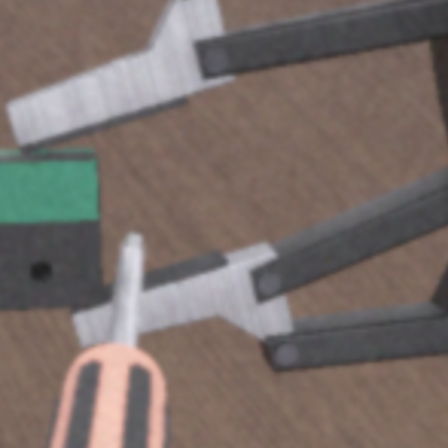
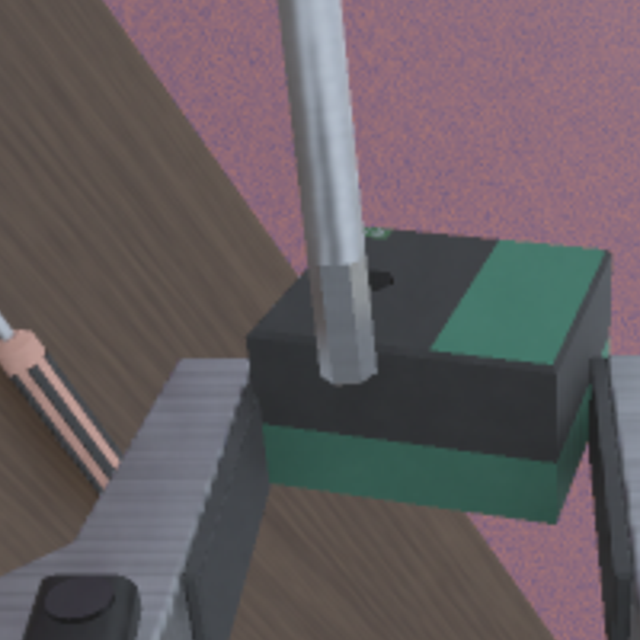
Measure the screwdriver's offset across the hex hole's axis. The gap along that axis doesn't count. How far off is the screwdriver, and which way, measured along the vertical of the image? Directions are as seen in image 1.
4.9 mm toward the top

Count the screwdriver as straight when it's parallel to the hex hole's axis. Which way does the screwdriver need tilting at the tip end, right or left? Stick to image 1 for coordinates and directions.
Left

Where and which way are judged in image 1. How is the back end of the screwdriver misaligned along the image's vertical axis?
Tilted down

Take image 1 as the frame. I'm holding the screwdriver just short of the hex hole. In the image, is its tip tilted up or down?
Up

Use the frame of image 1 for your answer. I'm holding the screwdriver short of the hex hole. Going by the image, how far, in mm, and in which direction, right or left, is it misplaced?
17.8 mm, right
